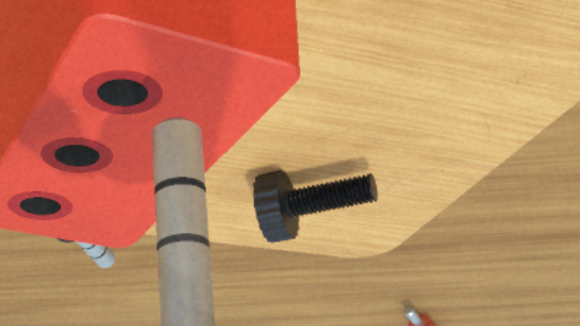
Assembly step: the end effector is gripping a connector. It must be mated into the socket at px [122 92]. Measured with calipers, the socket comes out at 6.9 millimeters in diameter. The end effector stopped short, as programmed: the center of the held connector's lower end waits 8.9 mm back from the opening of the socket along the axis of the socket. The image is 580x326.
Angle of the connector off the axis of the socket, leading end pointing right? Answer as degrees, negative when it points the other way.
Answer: -3
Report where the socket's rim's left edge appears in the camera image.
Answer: (97, 92)
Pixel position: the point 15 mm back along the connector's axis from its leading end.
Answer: (182, 233)
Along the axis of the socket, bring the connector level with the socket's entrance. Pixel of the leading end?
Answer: (175, 67)
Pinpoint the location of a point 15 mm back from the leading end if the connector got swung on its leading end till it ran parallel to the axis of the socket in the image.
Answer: (176, 233)
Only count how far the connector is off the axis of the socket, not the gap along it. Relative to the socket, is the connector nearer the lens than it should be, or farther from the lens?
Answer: Nearer
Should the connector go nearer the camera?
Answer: No
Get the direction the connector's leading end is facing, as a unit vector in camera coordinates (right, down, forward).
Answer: [-0.06, -0.92, 0.37]
